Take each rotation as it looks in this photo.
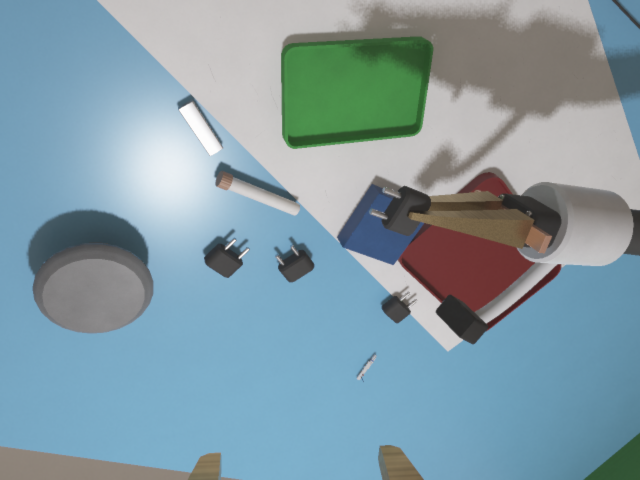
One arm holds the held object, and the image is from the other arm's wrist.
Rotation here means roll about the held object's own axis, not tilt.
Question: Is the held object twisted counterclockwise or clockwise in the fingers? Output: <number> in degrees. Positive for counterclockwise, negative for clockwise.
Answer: -7
